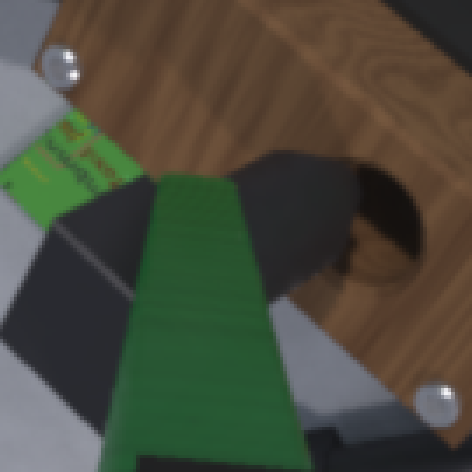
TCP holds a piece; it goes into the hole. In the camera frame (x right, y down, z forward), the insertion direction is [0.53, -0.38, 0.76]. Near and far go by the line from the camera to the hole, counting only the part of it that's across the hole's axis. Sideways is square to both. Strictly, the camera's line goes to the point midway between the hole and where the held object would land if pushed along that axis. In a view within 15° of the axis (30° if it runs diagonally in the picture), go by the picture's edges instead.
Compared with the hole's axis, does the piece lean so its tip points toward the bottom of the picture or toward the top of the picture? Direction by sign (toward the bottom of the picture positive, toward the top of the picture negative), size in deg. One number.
0.5

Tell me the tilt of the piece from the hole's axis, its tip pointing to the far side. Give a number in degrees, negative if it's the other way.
-0.8

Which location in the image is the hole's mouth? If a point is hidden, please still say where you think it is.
(359, 229)

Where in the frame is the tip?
(332, 188)

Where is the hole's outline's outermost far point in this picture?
(315, 257)

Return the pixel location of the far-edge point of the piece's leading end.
(311, 203)

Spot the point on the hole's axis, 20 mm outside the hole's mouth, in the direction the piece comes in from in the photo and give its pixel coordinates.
(282, 281)

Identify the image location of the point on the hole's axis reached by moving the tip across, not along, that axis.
(351, 234)

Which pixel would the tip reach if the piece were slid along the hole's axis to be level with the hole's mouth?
(340, 184)

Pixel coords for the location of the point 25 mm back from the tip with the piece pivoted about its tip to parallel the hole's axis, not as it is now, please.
(230, 251)
